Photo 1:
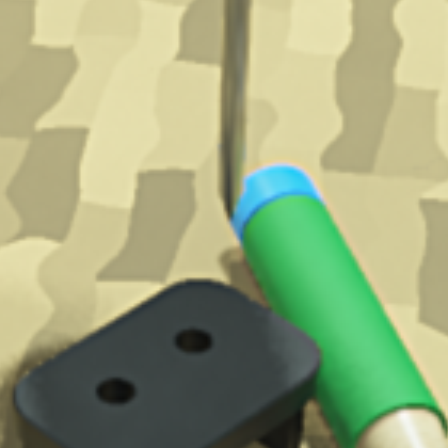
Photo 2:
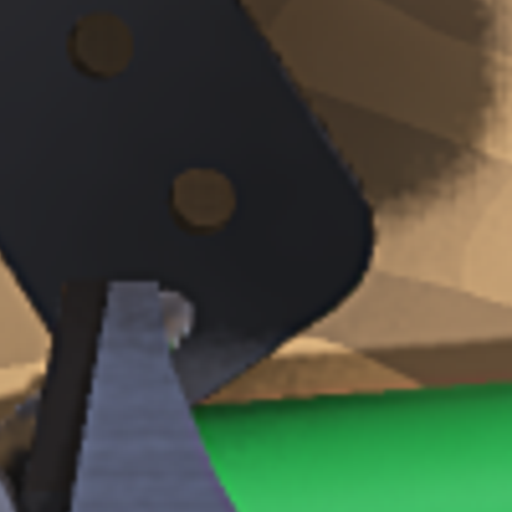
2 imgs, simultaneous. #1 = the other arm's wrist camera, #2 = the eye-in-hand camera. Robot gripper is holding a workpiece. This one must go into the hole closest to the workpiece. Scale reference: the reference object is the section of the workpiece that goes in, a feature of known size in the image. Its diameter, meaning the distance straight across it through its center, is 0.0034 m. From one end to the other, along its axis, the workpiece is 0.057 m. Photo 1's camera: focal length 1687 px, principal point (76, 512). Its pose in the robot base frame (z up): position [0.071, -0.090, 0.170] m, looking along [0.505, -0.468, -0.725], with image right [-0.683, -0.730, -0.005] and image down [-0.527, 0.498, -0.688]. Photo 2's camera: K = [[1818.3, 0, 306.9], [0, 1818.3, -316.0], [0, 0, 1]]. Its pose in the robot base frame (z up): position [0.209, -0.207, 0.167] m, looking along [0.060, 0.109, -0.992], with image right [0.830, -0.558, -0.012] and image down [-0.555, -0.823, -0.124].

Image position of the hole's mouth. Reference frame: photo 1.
(193, 341)
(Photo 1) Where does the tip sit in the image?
(229, 219)
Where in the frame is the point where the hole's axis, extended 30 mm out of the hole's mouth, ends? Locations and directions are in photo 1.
(204, 154)
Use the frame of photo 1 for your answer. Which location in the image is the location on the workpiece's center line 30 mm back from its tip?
(236, 20)
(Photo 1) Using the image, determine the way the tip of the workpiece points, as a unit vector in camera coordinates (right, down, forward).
[0.05, 0.62, 0.79]
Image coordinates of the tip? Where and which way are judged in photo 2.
(180, 305)
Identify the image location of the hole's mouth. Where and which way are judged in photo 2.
(201, 202)
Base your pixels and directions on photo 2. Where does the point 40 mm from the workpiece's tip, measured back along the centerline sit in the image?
(35, 439)
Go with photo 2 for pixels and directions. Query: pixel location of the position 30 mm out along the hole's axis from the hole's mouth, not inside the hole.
(167, 278)
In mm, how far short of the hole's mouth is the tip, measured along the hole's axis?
19.7 mm
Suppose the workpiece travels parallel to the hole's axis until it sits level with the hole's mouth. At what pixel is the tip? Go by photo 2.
(200, 251)
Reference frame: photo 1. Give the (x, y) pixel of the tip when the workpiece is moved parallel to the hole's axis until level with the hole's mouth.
(220, 338)
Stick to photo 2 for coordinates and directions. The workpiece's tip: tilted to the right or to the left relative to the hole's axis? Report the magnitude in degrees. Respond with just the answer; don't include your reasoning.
Right, 5°
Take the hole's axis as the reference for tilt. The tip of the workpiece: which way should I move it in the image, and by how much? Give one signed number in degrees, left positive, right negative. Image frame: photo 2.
5°
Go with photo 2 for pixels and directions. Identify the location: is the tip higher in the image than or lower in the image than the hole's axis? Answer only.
Lower
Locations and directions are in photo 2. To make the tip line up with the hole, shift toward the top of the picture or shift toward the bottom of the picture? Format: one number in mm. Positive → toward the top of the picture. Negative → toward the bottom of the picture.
3.8
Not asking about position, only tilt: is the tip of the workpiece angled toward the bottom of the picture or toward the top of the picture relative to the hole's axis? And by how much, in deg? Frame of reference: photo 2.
Down, 3°
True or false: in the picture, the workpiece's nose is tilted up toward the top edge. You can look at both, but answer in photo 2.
False
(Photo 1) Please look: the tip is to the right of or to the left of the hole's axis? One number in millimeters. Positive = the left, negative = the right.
-3.6
